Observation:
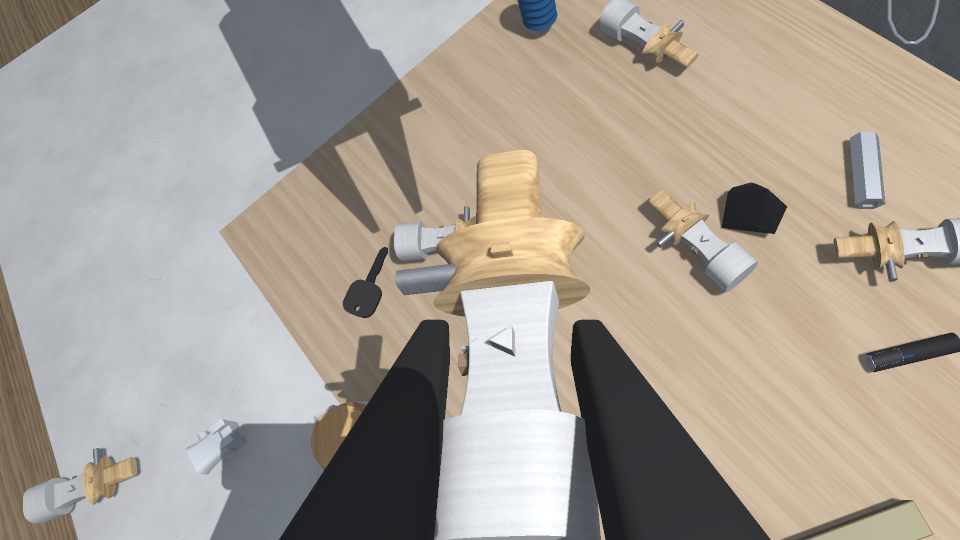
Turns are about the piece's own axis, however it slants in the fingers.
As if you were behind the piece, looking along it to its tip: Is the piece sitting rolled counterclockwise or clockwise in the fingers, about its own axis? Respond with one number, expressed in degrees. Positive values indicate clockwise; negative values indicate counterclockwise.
-13.1

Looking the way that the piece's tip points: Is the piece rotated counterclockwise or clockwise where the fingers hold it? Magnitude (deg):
counterclockwise, 13.1°

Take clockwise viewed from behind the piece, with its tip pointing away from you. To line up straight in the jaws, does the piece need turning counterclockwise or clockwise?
clockwise

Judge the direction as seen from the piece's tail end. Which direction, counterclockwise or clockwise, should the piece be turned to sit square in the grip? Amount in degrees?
clockwise, 13.1°
